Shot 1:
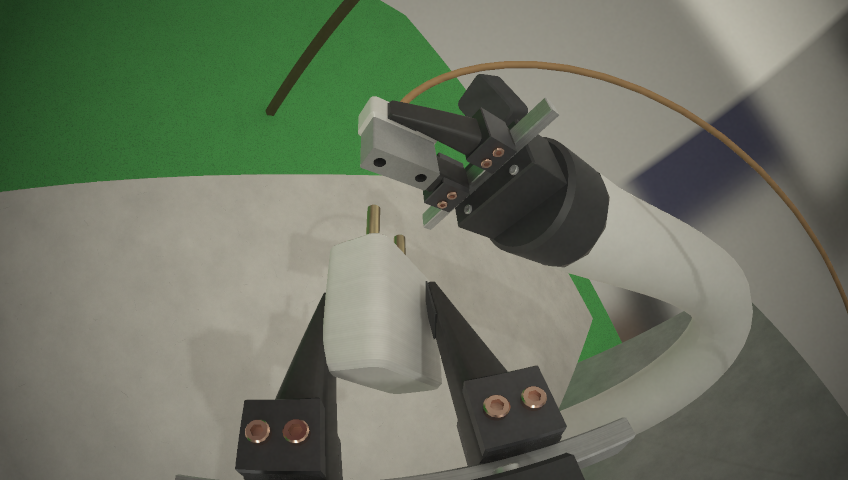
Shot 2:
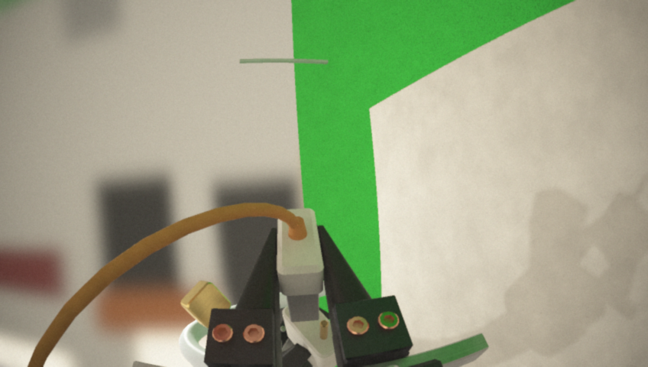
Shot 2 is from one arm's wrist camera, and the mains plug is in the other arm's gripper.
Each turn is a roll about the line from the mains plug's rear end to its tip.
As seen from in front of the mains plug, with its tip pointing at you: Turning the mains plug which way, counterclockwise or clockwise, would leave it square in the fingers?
Counterclockwise

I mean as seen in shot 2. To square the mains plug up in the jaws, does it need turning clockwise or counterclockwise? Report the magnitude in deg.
Counterclockwise, 27°

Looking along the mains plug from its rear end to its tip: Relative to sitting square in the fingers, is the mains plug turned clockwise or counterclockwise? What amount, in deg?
Counterclockwise, 27°

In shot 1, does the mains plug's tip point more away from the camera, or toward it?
Away

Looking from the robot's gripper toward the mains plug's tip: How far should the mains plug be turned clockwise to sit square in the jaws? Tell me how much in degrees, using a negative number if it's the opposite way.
27
